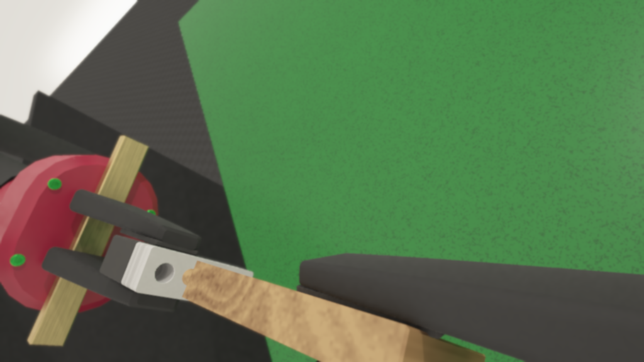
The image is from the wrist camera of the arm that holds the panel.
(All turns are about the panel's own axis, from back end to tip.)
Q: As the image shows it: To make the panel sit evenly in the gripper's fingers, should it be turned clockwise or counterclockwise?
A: counterclockwise
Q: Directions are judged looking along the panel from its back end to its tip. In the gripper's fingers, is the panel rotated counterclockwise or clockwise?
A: clockwise
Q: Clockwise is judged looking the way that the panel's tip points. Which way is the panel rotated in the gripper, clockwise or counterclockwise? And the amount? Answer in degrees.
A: 23.5° clockwise
